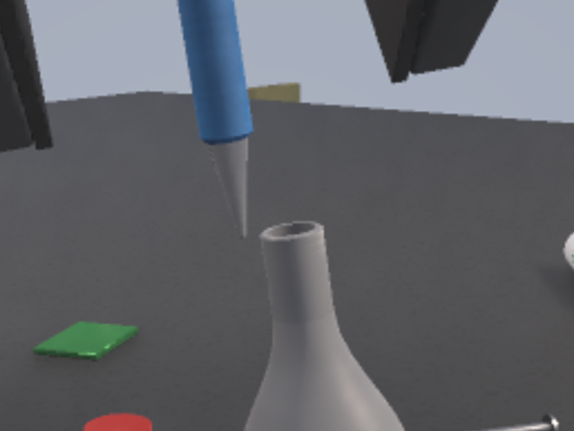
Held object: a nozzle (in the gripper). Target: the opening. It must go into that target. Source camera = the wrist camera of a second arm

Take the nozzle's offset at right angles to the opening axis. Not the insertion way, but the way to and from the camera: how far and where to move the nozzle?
32 mm farther from the camera
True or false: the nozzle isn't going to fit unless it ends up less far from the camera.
False
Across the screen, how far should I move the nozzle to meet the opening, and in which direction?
9 mm to the right
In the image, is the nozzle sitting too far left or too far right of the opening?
Left
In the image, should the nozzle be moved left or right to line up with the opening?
Right
